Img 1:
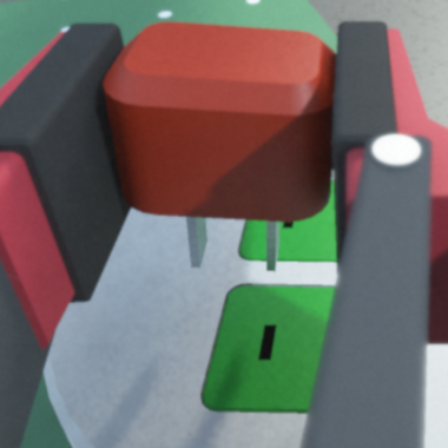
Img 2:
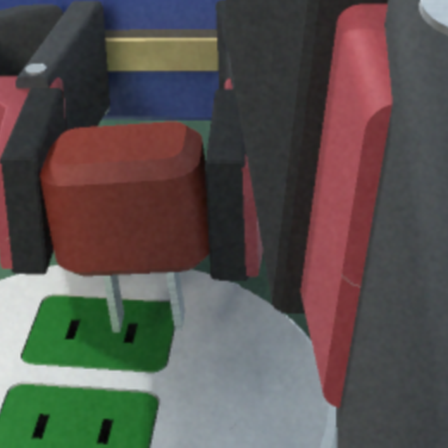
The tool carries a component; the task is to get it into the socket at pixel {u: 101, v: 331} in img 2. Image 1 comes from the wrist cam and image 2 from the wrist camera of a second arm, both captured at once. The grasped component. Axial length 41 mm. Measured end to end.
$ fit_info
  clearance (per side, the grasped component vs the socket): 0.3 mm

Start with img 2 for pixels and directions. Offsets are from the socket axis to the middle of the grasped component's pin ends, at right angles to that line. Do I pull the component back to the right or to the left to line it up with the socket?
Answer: left

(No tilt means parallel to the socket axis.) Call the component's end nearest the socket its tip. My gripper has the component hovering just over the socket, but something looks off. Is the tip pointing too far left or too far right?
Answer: Too far right.

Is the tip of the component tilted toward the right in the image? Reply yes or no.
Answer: yes

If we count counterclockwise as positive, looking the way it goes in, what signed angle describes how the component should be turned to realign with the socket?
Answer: -2°

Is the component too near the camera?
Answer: Yes

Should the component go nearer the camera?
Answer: No
